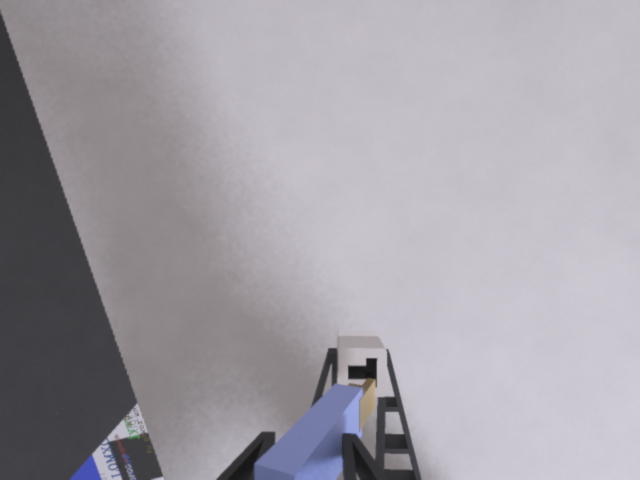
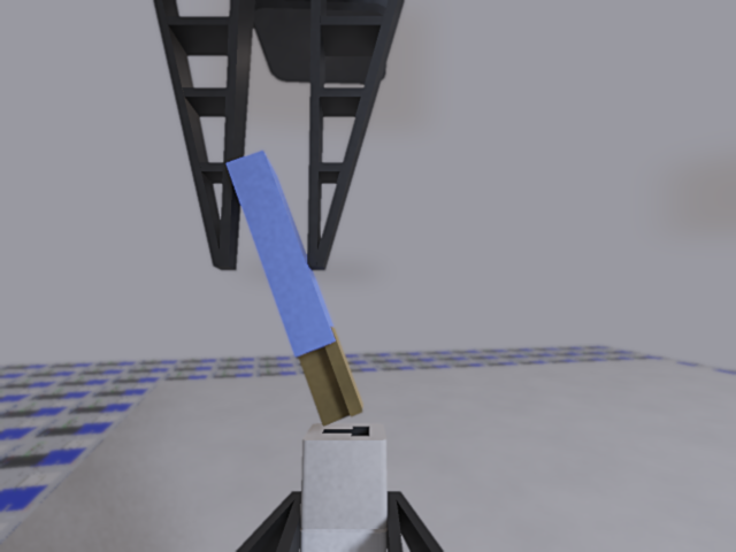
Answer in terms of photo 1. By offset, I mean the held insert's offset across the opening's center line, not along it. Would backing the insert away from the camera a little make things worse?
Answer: Yes

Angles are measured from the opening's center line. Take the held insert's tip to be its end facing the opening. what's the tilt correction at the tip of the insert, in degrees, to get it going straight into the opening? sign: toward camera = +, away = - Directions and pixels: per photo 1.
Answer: +6°

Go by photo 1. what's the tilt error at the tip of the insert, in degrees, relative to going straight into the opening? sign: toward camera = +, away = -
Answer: -6°

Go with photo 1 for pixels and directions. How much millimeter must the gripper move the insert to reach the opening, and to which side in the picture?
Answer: 1.3 mm to the right

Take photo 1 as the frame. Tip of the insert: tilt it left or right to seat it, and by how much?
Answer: Left by 21°

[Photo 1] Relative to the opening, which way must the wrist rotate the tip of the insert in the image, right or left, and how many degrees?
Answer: Left, 21 degrees
